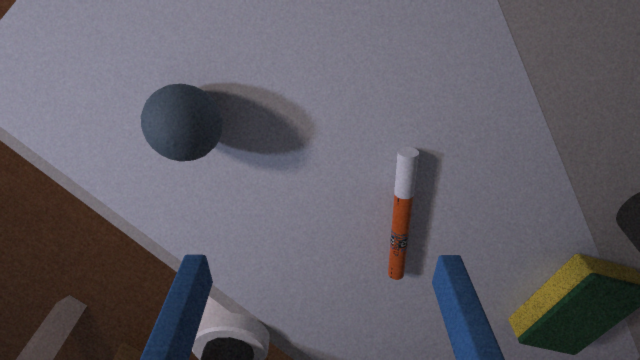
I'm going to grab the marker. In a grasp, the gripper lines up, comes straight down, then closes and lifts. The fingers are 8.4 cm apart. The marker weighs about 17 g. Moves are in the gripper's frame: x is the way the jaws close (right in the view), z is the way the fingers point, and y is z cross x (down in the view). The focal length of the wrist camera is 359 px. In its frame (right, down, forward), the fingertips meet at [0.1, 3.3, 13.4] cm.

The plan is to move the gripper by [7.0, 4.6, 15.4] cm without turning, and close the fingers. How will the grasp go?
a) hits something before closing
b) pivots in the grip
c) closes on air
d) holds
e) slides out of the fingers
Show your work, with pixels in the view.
Open fingertips: [357, 160] and [462, 159]
Their height above the table: 0.6 cm
Way in: clear.
The fingers overlap it by 1.1 cm from their tips.
Width at the pads: 1.6 cm
Once gripped, the pads press on it head-on.
Weight: about 17 g
Center of mass: [401, 220], 6.1 cm horizontally from the middle of where it's gripped
The pads can hold that.
Answer: d
